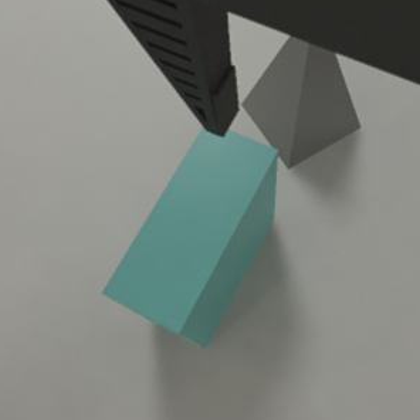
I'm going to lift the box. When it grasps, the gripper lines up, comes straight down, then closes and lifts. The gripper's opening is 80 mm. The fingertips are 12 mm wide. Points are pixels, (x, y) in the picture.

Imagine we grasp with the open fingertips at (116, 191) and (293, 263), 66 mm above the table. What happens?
It's held firmly, and lifts cleanly.
